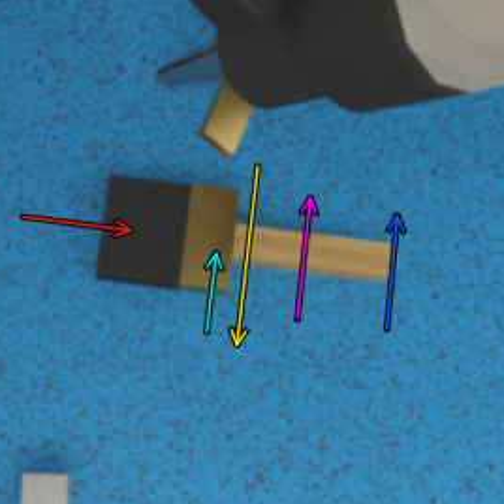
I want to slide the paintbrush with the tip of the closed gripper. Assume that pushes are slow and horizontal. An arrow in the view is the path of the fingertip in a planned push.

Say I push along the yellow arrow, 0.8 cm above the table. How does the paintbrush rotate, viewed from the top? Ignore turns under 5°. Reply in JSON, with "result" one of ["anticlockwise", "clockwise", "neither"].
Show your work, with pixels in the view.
The push goes from (257, 165) to (236, 344).
In the view, it goes mostly down.
The center of mass is at (217, 241).
The push's line passes right of the center of mass.
Pushing down, right of the center of mass, turns it clockwise.
Answer: {"result": "clockwise"}
